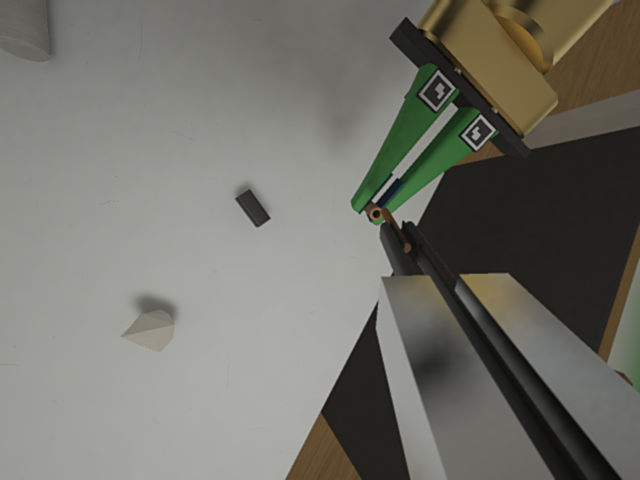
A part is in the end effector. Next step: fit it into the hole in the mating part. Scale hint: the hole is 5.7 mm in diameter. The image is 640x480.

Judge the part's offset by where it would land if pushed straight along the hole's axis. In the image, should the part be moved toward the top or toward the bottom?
Bottom

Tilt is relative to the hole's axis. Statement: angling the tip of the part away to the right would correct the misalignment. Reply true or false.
false

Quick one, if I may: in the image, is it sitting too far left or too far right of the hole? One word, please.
right

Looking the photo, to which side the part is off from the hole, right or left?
Right

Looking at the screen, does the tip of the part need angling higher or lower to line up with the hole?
Lower
